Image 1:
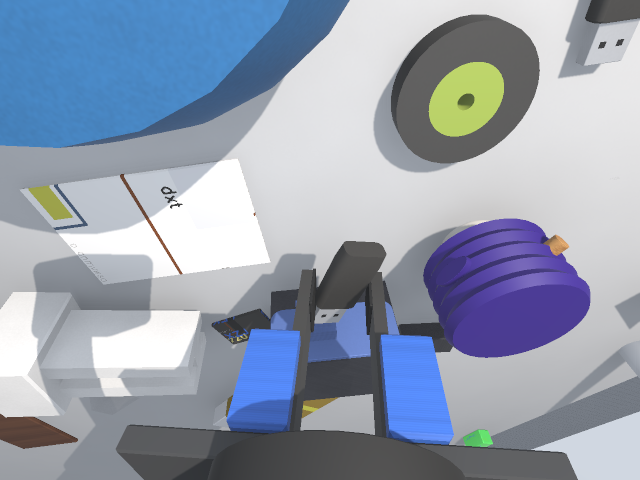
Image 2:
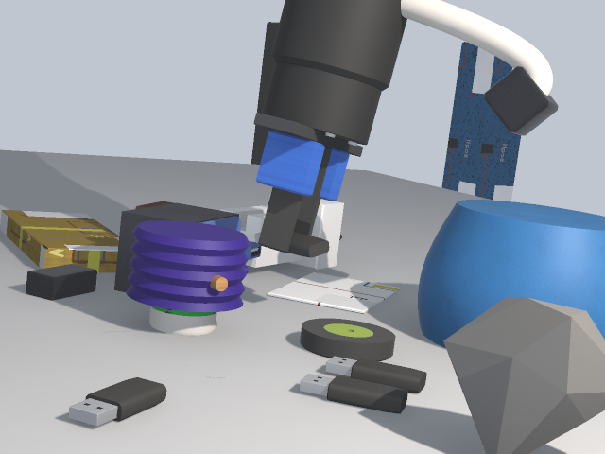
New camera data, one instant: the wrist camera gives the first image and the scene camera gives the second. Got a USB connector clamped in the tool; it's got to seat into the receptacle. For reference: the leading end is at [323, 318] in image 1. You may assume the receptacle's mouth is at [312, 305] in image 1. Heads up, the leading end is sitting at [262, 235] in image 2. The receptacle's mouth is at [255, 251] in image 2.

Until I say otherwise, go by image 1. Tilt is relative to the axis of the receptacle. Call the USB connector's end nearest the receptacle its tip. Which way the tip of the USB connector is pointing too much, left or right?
It points too much to the left.

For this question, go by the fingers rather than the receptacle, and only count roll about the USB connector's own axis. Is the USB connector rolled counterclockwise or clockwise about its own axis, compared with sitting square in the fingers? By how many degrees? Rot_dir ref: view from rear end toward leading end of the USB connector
counterclockwise, 18.7°

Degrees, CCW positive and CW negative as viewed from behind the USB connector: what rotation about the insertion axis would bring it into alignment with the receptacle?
-10.4°

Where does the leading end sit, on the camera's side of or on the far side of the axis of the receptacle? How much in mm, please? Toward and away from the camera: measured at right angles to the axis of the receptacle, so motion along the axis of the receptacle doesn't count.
camera's side, 10.5 mm

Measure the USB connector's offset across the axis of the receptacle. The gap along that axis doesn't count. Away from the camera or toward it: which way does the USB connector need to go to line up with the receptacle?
away

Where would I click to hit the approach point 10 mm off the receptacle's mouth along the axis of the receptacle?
[310, 291]

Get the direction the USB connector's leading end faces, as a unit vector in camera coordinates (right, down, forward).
[-0.31, 0.69, 0.65]

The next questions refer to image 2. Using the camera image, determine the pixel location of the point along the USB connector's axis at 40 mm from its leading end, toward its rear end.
[316, 248]

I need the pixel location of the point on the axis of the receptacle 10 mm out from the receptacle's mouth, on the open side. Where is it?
[272, 254]

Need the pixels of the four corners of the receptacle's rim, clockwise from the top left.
[251, 248], [260, 246], [259, 254], [250, 257]

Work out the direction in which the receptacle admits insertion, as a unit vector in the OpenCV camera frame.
[-0.92, -0.16, 0.35]

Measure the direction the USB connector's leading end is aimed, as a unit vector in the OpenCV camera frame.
[-0.72, -0.17, 0.67]

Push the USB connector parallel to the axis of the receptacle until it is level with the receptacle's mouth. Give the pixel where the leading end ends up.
[254, 233]

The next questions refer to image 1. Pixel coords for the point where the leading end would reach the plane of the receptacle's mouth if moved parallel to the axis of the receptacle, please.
[324, 324]
